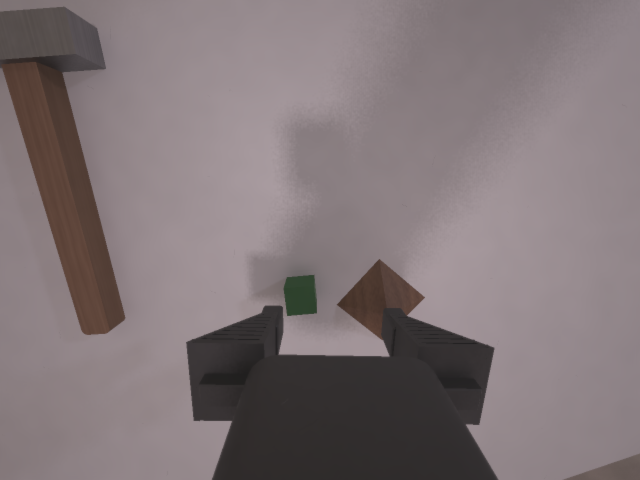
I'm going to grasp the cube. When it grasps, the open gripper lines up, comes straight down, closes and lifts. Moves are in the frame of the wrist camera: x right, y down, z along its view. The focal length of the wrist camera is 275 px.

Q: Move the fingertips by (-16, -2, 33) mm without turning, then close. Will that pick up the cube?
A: No

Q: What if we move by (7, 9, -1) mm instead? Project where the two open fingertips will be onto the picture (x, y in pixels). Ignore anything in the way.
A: (297, 339) and (396, 341)

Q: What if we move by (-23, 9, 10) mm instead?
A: (245, 330) and (337, 332)
